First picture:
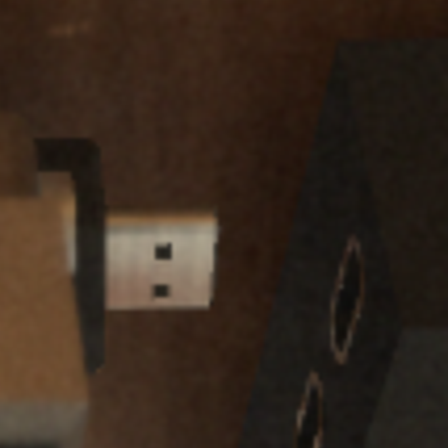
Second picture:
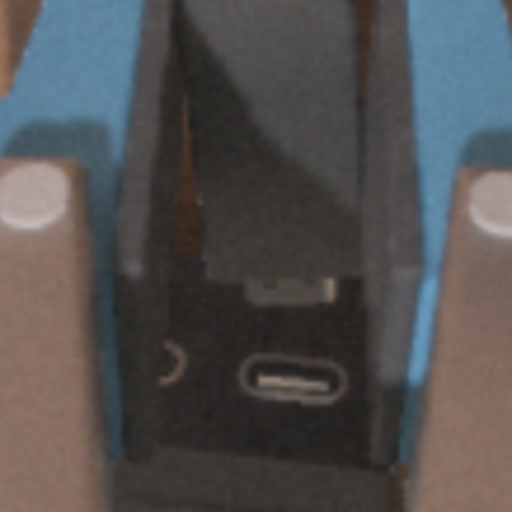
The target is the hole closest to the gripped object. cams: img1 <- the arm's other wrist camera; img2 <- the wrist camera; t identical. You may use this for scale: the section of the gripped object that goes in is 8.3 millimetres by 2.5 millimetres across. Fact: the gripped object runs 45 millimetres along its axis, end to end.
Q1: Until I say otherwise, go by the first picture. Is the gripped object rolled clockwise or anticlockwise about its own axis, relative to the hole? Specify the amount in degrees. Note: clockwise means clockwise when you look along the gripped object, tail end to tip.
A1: anticlockwise, 8 degrees

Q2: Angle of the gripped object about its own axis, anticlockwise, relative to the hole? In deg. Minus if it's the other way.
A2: 8

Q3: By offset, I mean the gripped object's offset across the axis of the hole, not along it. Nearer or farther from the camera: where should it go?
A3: nearer

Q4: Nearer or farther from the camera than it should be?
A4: farther
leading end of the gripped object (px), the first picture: (214, 255)
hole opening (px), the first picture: (347, 300)
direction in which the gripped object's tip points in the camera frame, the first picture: [1.00, -0.02, -0.06]
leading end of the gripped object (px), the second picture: (291, 294)
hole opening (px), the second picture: (292, 378)
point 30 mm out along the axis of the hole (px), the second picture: (290, 169)
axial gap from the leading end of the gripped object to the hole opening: 7.5 mm
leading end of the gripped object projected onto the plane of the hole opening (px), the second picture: (292, 342)
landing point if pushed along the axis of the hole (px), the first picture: (335, 254)

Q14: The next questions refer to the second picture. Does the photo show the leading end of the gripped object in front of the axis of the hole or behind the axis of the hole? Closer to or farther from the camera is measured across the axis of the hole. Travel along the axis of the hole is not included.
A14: behind
